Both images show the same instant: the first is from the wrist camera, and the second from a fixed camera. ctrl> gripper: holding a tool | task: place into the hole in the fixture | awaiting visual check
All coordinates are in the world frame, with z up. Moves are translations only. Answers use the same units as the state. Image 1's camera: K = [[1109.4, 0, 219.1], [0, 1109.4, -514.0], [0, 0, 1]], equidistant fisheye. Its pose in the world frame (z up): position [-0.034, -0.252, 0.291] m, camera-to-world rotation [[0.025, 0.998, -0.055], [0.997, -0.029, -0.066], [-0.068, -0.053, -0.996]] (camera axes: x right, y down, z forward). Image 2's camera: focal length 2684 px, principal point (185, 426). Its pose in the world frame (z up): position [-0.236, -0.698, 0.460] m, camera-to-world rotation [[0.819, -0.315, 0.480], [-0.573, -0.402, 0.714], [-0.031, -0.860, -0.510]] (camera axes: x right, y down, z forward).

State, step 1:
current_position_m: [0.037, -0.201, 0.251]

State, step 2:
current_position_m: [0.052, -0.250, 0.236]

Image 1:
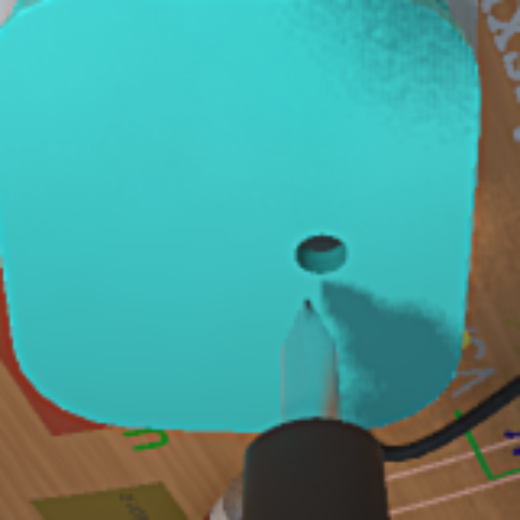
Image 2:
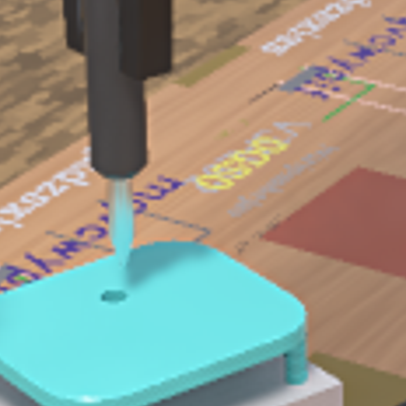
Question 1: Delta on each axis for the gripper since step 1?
[0.015, -0.049, -0.015]

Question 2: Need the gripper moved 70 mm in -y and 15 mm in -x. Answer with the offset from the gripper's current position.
[-0.015, -0.070, 0.000]
